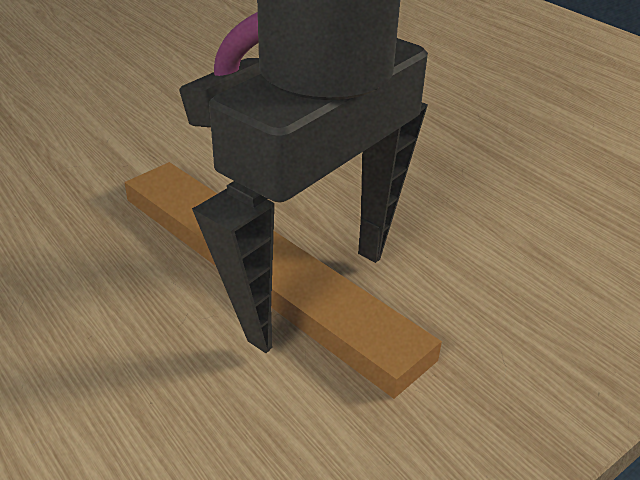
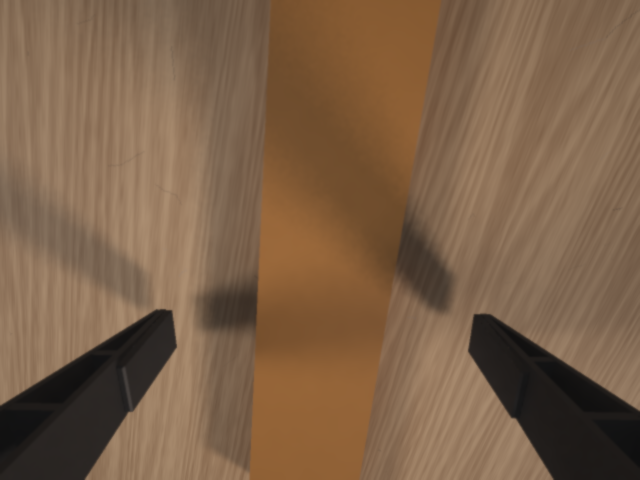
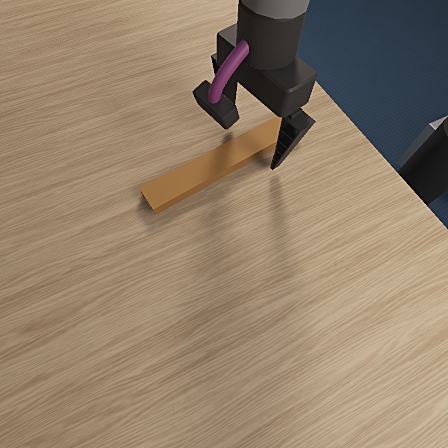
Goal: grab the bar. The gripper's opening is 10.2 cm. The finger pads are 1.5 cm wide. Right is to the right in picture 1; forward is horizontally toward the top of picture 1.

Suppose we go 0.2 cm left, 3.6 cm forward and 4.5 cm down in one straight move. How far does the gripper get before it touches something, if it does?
About 1.2 cm
